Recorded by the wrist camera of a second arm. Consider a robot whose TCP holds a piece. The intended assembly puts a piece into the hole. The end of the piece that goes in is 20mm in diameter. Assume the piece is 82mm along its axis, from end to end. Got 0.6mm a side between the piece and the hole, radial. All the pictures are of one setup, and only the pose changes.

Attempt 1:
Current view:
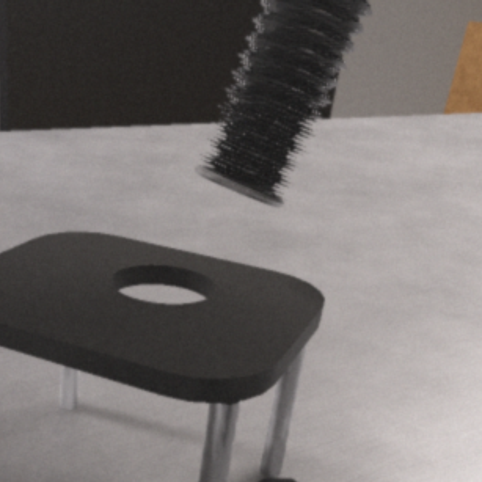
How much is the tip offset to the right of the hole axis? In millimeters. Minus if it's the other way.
12.5
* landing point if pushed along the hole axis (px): (226, 270)

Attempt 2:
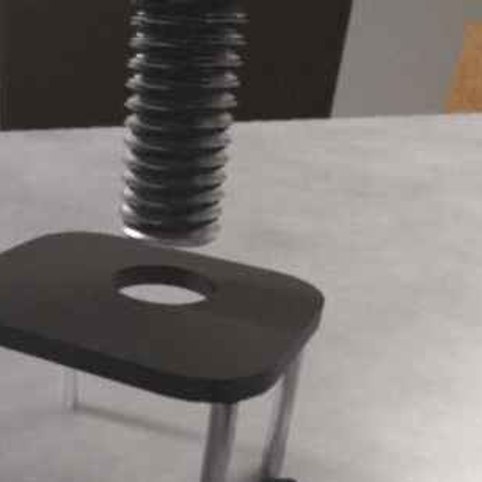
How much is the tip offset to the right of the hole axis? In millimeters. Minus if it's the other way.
0.0
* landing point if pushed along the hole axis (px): (163, 283)

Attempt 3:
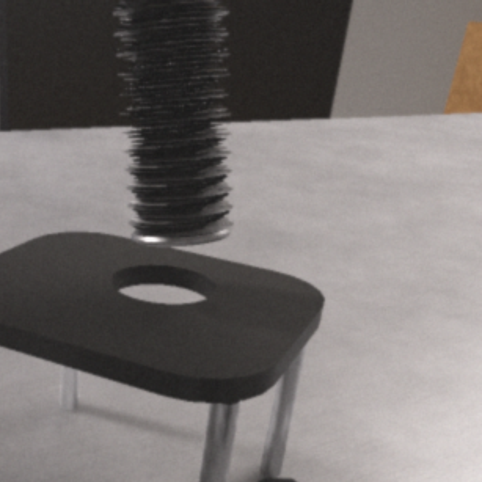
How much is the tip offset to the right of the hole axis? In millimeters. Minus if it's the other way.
2.6
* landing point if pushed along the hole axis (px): (176, 288)

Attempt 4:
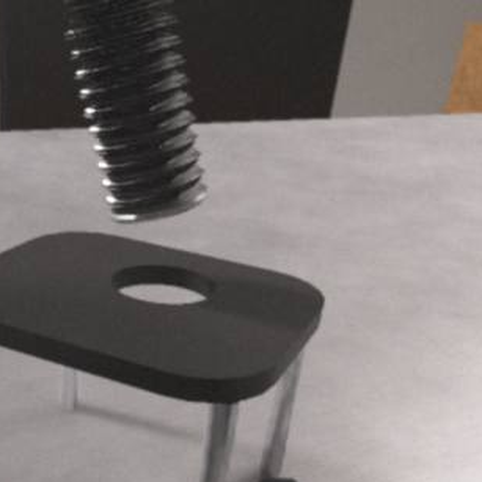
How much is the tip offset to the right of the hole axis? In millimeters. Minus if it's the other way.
-2.3
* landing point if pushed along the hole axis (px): (152, 278)

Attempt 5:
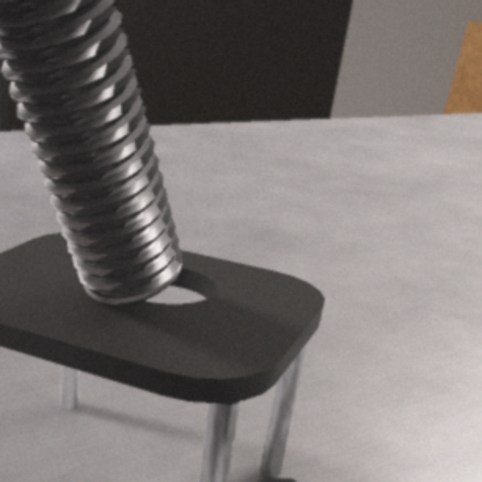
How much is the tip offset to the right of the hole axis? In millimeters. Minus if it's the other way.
-6.0
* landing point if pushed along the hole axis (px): (131, 293)

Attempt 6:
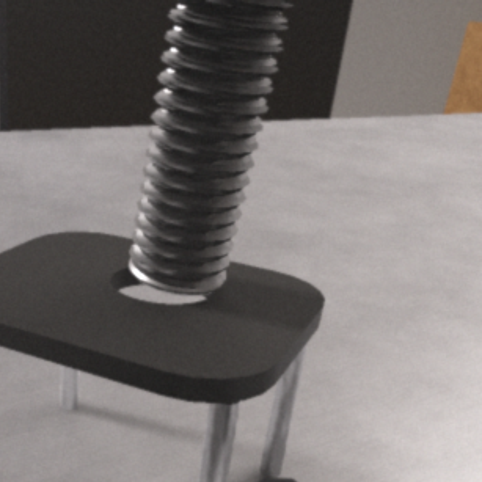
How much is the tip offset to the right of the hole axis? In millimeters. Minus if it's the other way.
2.3
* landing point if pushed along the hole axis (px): (174, 283)

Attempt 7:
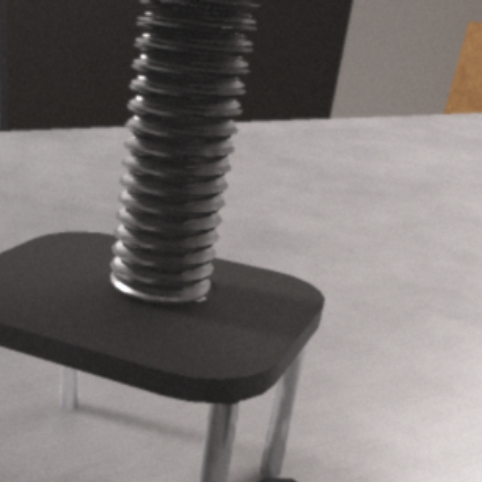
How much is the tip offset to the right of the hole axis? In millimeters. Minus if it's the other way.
-0.9
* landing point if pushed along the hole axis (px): (158, 289)
